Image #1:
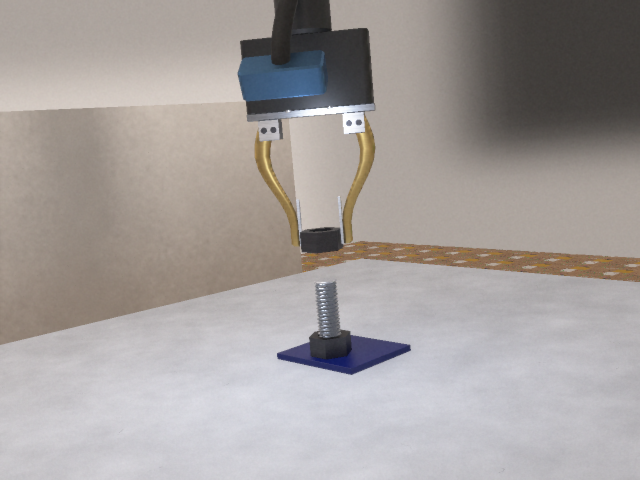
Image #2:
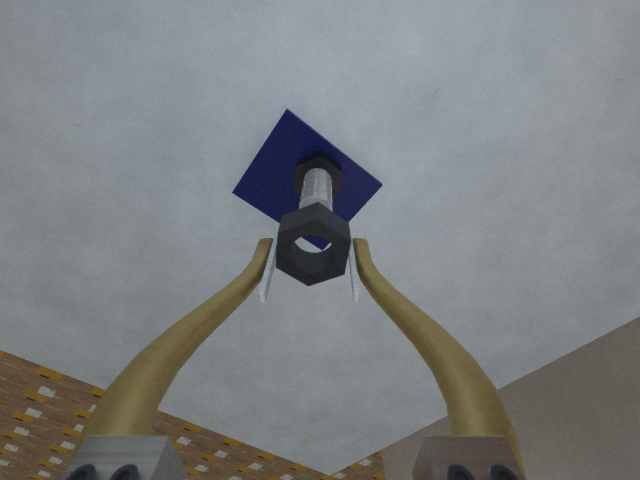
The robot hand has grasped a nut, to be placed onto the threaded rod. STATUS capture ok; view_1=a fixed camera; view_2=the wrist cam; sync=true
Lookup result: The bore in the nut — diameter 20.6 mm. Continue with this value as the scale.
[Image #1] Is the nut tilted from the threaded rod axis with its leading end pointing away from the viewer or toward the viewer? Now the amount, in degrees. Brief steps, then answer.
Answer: If it were straight, the nut would be seen about 82° from end-on
It's seen about 82° from end-on
Its back end leans 82 - 82 = 0°
Answer: 0°
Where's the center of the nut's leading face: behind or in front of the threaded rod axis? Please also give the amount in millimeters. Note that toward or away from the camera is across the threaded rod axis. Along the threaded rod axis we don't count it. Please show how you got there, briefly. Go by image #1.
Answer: Image #1: leading end at [322, 249], threaded rod at [325, 280]
Image #2: leading end at [313, 235], threaded rod at [315, 211]
Let g be the gap along the axis, d the offset away from image #1's camera, and s the offset to the right in image #1
s ≈ 0.0 mm
In image #1 it looks 25.6 mm out along the axis: 0.98 g + 0.19 d = 25.6
In image #2 it looks 11.6 mm out along the axis: 0.44 g + 0.88 d + 0.19 s = 11.6
Solving: g = 26.1 mm, d = 0.1 mm
Answer: 0.1 mm behind
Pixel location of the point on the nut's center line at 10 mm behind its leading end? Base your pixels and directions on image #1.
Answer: [321, 238]
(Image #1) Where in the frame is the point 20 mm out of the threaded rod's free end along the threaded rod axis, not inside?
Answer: [323, 256]
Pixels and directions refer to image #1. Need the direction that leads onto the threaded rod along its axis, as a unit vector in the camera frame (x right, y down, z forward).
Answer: [0.08, 0.99, 0.13]
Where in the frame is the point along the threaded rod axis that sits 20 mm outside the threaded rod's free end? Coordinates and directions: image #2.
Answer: [314, 229]
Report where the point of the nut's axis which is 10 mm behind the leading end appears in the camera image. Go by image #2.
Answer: [313, 246]
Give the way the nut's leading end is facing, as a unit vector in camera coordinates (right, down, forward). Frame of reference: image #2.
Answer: [0.00, -0.52, 0.85]
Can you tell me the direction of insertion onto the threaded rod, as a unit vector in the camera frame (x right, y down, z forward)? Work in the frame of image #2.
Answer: [0.00, -0.52, 0.85]
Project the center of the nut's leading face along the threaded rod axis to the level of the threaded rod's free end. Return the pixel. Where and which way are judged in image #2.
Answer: [315, 211]
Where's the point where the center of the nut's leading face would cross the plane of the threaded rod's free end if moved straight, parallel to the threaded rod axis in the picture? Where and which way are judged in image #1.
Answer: [325, 280]
